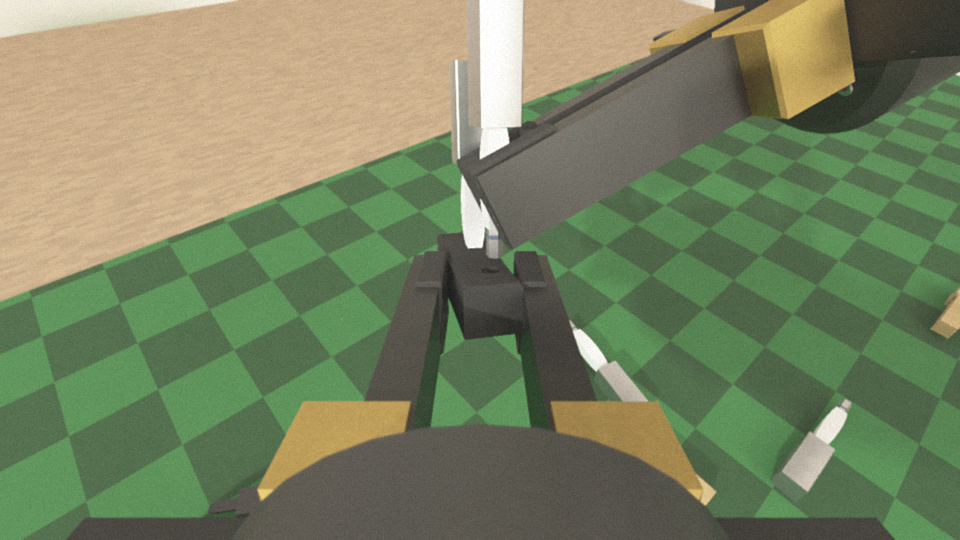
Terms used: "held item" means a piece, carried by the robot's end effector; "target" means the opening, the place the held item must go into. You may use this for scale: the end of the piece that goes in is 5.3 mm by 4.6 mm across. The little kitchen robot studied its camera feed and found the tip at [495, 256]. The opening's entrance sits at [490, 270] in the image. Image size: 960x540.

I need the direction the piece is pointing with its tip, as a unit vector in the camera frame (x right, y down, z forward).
[0.01, 0.94, 0.34]
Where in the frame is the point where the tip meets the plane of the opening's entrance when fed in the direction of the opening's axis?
[495, 269]
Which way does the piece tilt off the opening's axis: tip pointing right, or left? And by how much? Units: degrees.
0 deg
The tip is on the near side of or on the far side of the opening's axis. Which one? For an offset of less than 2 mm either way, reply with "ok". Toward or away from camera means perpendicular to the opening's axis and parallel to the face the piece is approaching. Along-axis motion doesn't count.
ok
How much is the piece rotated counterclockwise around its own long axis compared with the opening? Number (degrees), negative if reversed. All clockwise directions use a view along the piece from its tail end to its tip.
5
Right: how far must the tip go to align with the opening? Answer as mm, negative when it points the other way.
-1.4
